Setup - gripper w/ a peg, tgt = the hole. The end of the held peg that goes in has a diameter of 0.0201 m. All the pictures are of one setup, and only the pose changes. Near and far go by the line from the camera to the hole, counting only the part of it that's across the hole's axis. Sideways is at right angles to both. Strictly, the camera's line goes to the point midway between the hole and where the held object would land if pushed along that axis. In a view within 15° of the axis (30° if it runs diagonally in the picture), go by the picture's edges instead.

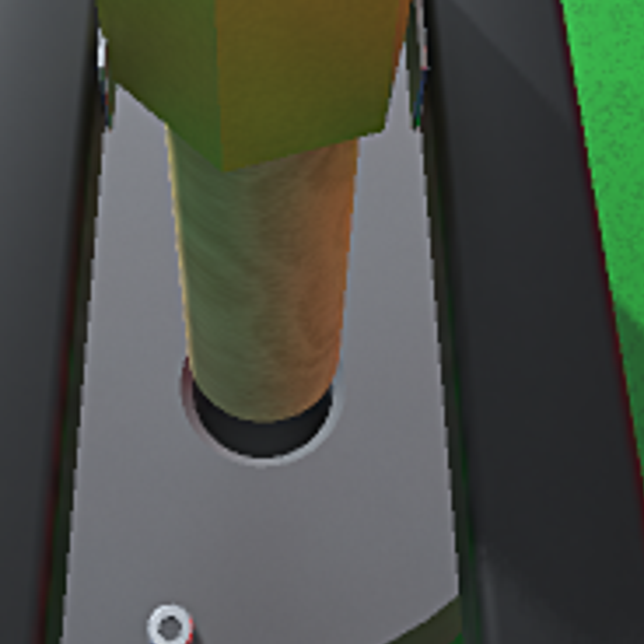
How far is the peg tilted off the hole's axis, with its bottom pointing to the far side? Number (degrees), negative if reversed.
0.0
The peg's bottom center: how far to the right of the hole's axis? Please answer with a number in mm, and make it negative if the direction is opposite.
0
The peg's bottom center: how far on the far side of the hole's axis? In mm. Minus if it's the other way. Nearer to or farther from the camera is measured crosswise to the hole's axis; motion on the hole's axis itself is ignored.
-6
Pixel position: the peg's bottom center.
(263, 346)
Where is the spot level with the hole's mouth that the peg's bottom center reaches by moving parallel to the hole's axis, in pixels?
(263, 424)

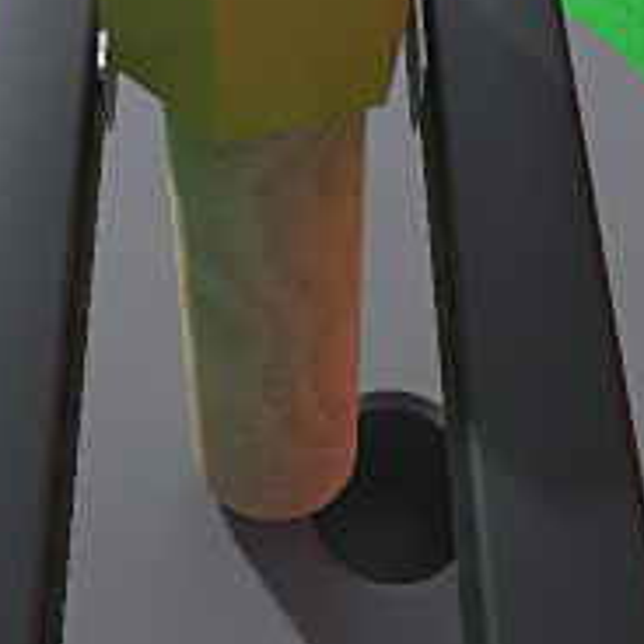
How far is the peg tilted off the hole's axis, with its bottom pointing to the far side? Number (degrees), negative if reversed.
-15.3
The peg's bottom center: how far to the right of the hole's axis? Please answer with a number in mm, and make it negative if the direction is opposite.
-15
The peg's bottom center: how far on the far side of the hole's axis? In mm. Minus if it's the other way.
2
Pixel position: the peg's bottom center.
(275, 443)
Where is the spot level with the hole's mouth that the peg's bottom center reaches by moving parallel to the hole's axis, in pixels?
(275, 450)

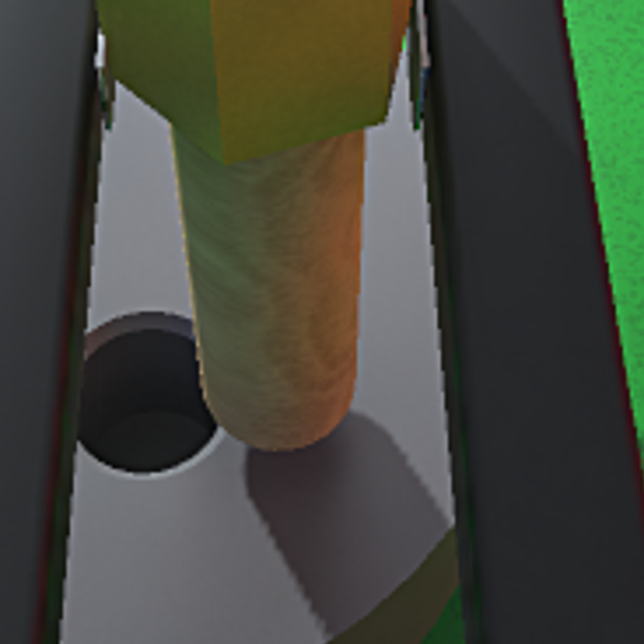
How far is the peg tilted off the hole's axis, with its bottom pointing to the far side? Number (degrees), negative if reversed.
4.1
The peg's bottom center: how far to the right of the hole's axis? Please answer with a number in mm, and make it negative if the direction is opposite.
17
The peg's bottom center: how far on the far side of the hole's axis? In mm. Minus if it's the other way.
-2
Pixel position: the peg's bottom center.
(278, 375)
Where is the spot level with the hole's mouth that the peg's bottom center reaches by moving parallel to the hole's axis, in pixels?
(278, 401)

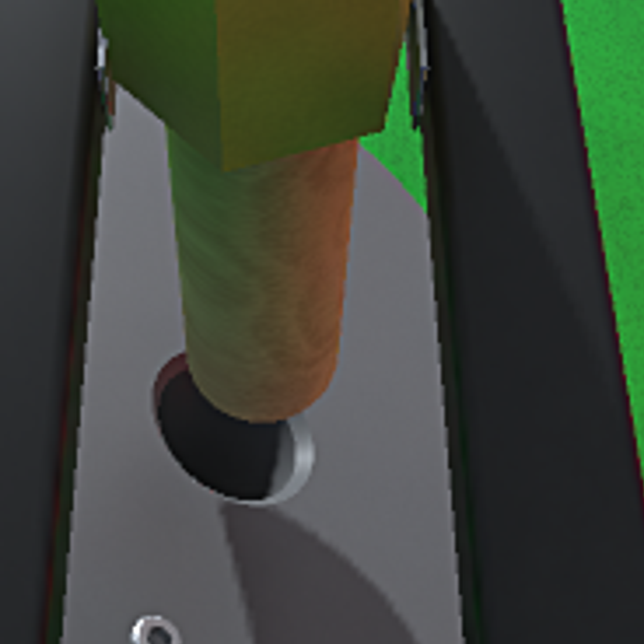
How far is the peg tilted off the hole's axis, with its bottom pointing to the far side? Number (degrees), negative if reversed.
29.3
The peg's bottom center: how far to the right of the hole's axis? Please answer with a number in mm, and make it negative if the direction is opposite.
-3
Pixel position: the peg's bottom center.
(262, 347)
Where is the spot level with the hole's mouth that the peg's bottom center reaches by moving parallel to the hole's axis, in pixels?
(214, 414)

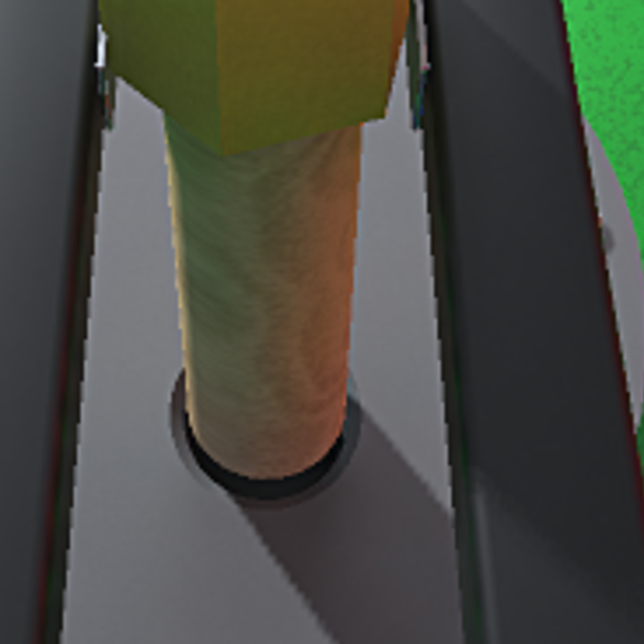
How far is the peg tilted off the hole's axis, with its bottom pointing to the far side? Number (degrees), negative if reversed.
-6.6
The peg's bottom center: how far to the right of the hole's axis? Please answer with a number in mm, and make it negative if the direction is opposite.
0
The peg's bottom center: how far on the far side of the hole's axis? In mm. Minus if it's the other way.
0
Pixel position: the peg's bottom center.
(266, 402)
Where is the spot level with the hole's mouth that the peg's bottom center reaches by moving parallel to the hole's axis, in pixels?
(266, 407)

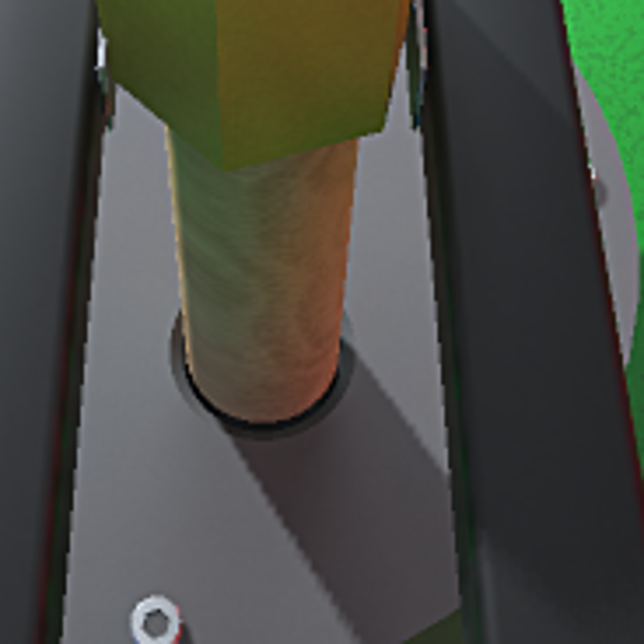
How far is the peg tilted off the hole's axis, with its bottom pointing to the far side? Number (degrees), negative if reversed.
0.0
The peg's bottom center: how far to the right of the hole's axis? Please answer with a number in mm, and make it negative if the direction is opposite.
0
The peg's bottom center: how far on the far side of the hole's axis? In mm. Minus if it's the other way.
0
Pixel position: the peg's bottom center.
(262, 347)
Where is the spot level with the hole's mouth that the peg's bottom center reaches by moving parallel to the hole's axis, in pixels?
(262, 347)

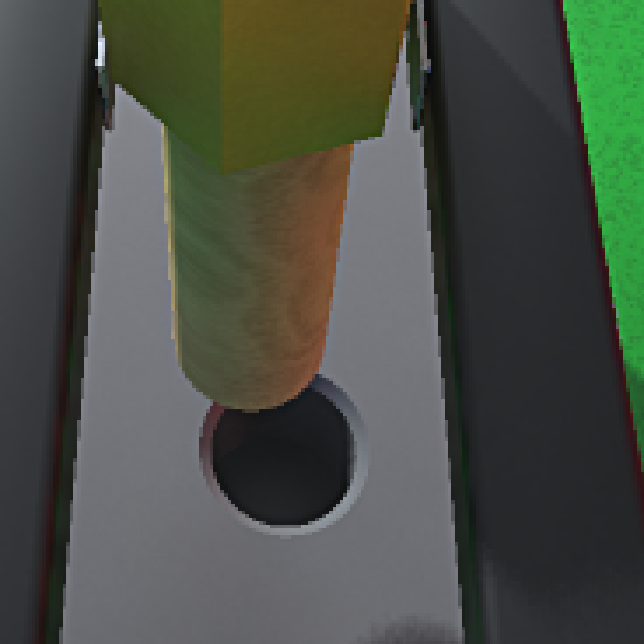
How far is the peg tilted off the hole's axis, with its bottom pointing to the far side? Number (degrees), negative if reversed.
1.7
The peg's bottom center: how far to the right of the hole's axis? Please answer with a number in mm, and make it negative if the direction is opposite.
-7
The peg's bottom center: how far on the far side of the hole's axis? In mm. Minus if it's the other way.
4
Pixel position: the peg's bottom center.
(249, 335)
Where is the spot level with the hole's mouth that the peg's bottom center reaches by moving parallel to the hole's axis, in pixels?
(239, 412)

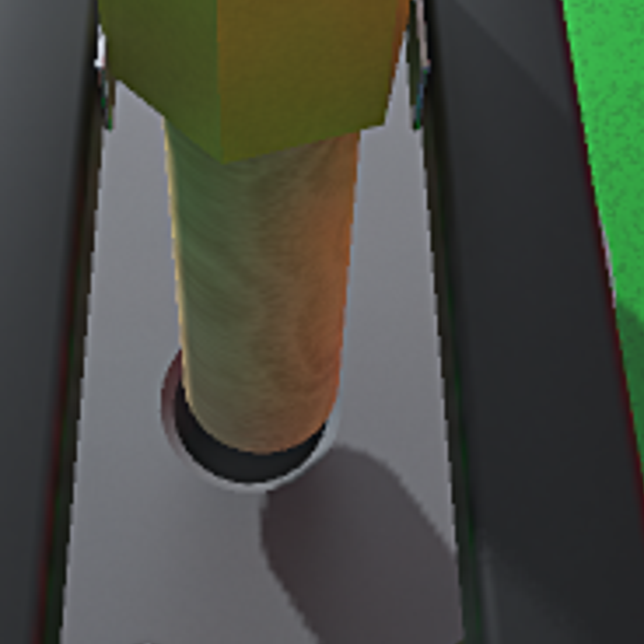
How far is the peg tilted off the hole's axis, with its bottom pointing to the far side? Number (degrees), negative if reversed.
-2.1
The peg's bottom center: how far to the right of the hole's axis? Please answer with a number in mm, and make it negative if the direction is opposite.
1
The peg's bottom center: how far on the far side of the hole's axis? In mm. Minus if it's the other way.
-1
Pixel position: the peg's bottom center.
(261, 377)
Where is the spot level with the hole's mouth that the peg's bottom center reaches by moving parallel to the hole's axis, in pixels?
(261, 411)
